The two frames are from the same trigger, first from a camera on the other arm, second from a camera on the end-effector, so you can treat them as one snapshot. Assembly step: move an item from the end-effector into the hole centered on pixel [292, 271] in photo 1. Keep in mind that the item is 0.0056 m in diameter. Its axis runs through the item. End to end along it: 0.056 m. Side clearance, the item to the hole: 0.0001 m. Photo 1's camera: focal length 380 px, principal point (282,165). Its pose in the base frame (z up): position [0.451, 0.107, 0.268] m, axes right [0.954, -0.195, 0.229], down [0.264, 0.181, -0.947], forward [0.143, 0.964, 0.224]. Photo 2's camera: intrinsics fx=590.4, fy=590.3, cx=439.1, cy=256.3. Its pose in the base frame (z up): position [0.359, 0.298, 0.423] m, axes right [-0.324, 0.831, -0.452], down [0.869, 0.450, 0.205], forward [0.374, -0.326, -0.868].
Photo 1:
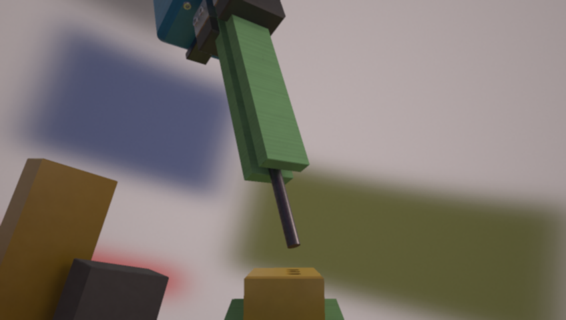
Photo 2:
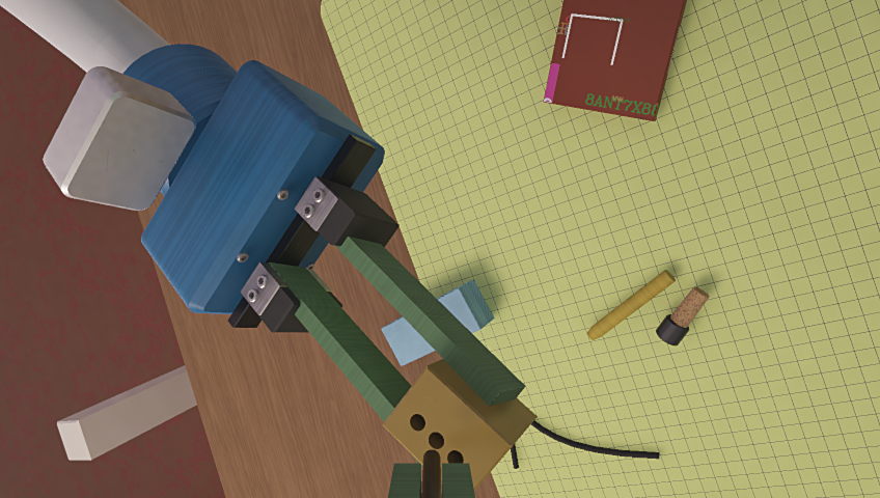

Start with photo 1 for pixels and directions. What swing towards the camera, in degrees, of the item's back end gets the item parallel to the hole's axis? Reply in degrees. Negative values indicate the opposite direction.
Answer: 17
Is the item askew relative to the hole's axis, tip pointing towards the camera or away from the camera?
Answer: towards
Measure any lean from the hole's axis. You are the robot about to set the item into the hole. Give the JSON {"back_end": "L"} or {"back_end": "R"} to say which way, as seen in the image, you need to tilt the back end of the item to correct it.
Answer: {"back_end": "R"}
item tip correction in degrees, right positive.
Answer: -14
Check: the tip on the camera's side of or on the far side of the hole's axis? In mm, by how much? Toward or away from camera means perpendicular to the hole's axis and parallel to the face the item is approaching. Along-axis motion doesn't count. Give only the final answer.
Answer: far side, 3 mm
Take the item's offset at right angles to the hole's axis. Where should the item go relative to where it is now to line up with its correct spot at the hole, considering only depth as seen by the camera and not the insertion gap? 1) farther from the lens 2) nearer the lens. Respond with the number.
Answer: 2
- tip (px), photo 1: (293,246)
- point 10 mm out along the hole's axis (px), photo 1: (292,246)
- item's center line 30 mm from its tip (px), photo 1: (277,182)
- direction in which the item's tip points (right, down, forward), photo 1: [0.23, 0.86, -0.46]
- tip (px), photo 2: (431,458)
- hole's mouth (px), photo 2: (436,440)
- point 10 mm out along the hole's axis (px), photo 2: (424,449)
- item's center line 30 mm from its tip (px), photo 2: (431,495)
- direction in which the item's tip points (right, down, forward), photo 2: [-0.01, 0.00, 1.00]
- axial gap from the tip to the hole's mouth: 10 mm
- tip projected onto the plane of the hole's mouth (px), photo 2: (442,448)
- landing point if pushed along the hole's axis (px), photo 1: (294,270)
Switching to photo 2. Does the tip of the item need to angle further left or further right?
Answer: Further right
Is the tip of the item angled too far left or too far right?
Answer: Too far left
